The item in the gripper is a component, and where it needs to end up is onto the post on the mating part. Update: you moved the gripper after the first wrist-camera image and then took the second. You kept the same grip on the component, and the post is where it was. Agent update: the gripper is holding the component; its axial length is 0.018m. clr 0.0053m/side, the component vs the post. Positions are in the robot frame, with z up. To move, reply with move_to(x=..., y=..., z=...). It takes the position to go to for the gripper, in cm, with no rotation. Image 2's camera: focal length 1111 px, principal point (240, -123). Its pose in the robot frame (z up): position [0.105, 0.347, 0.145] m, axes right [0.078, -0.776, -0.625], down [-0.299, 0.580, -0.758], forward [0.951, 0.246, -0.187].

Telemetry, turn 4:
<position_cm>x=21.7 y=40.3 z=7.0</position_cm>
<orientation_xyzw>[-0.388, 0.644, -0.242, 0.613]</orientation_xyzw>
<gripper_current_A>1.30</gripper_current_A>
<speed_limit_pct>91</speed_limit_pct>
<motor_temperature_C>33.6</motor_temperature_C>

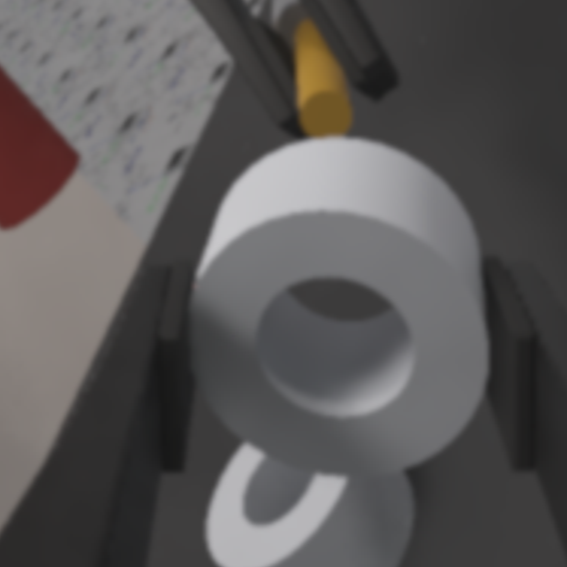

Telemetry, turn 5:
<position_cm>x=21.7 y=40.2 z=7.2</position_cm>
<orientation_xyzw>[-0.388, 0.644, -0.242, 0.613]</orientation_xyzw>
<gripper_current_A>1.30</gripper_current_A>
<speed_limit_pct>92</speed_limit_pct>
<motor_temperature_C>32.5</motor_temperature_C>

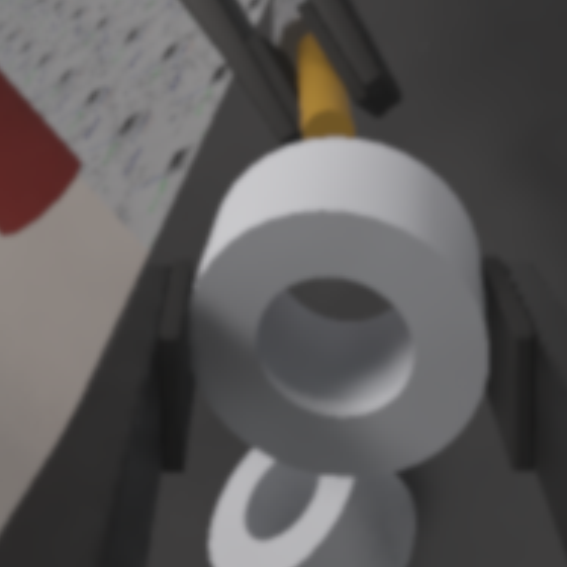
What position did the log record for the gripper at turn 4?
x=21.7 y=40.3 z=7.0

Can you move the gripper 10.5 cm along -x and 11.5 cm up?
move_to(x=11.2, y=40.2, z=18.7)
